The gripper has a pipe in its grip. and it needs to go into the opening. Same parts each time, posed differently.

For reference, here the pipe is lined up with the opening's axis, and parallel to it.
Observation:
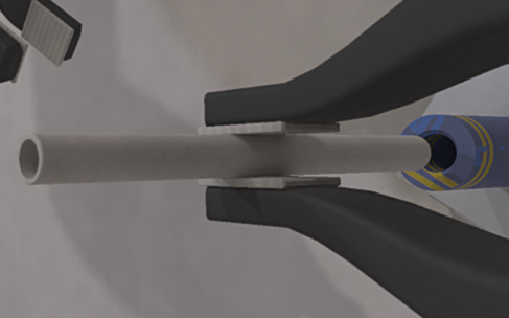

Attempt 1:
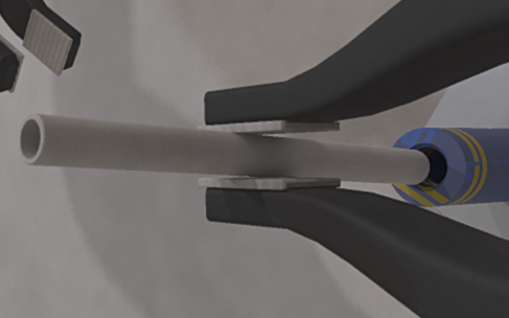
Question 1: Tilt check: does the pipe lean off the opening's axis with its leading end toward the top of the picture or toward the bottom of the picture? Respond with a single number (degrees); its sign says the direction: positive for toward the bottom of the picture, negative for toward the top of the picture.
3
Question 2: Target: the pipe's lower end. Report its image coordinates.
(411, 167)
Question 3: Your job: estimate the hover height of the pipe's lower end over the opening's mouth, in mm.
1.7

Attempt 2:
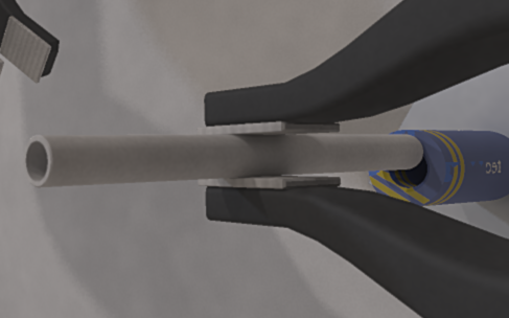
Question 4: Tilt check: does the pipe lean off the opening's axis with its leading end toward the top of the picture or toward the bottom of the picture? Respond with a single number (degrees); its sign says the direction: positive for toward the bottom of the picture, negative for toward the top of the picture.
0
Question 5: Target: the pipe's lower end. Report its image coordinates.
(405, 151)
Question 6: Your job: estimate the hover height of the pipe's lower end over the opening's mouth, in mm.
0.9

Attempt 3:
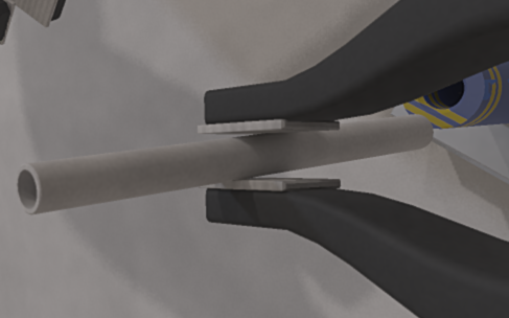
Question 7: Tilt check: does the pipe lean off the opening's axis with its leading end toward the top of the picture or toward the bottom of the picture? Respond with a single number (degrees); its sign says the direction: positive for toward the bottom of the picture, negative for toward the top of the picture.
-2
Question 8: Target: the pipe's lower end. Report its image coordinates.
(415, 131)
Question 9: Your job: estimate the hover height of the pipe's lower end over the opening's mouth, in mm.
5.6

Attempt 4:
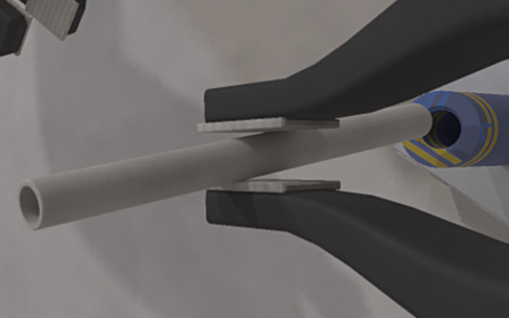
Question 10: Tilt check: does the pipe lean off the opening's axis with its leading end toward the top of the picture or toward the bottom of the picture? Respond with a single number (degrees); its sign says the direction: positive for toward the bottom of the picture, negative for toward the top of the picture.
-8
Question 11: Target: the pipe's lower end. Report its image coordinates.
(413, 120)
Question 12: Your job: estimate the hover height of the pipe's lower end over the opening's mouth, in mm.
8.7
